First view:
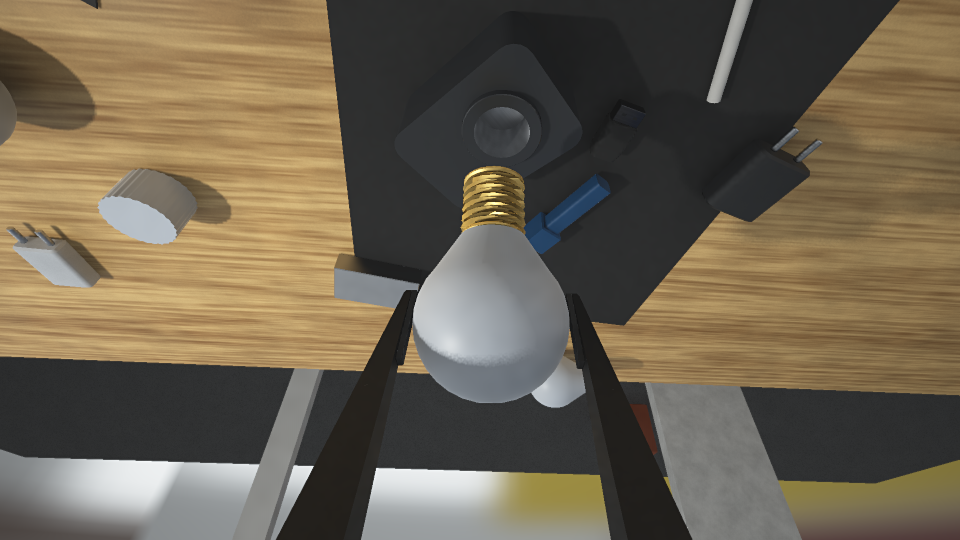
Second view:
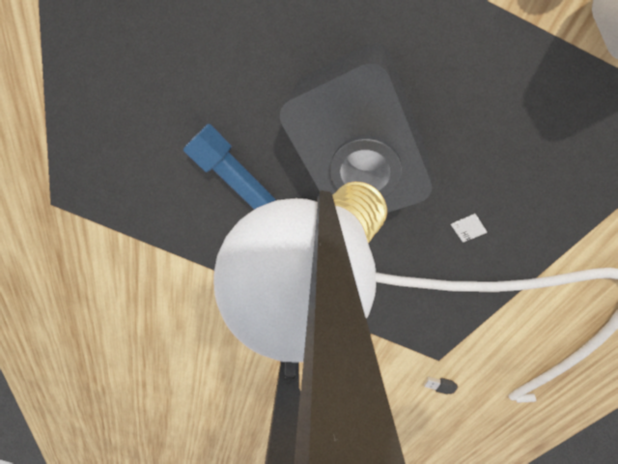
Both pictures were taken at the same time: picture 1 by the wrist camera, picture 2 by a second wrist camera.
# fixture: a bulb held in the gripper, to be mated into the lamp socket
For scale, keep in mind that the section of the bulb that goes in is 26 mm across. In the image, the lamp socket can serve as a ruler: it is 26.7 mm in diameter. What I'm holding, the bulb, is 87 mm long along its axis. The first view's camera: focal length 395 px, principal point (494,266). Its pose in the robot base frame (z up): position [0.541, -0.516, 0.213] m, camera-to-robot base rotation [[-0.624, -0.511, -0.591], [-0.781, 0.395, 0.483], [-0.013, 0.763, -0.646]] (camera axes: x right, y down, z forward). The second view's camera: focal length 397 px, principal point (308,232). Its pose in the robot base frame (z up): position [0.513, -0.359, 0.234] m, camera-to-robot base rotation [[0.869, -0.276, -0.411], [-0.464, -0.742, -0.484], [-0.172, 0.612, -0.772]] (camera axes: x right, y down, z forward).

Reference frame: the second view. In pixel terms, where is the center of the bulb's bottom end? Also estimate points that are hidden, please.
(361,206)
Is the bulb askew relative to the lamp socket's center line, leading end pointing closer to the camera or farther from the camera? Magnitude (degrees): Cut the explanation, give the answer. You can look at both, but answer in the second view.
farther, 3.8 deg
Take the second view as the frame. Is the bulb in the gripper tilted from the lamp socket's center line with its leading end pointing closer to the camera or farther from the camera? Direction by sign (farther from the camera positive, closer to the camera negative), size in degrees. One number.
3.8
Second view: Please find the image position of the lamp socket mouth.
(365,172)
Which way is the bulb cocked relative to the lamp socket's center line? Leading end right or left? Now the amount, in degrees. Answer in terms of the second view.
right, 19.9 deg
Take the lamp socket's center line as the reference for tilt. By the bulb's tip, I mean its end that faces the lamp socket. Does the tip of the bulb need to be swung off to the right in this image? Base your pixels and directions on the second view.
No.
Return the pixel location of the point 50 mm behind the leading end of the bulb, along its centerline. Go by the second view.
(308,264)
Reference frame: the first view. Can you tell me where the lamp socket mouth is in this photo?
(501,133)
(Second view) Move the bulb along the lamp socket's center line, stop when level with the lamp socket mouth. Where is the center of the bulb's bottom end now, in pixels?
(366,167)
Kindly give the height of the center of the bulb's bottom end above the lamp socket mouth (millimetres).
36.6 mm
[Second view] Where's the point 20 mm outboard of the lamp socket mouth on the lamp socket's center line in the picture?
(362,192)
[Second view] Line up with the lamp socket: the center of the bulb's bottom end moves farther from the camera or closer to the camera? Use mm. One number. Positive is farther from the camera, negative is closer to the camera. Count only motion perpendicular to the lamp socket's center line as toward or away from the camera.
3.2
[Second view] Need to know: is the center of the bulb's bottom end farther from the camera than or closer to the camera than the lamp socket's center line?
closer
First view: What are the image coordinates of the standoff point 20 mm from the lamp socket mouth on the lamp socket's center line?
(501,158)
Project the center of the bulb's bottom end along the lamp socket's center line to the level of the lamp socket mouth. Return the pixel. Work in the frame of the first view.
(495,134)
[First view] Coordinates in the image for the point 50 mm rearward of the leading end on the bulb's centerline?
(491,297)
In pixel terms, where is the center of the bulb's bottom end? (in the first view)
(494,182)
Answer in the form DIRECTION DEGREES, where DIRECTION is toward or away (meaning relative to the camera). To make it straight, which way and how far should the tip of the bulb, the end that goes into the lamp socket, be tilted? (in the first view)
away 20.3
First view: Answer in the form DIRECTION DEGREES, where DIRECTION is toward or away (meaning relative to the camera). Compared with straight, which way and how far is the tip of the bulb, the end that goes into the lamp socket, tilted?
toward 20.3
